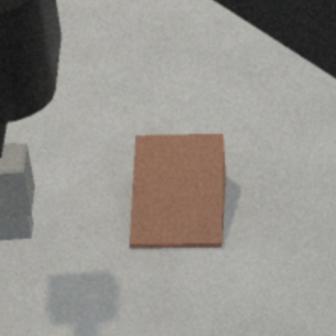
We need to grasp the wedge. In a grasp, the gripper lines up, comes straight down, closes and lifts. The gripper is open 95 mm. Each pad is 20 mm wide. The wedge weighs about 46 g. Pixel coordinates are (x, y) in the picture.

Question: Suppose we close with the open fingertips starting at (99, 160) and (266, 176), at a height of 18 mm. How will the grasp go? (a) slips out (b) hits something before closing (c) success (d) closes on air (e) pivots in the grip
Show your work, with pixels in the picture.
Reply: Way in: clear.
The fingers overlap it by 12 mm from their tips.
Width at the pads: 52 mm
Once gripped, the pads press on it about 15° from head-on.
Weight: about 46 g
Center of mass: (179, 186), 8 mm horizontally from the middle of where it's gripped
The pads can hold that.
Answer: c
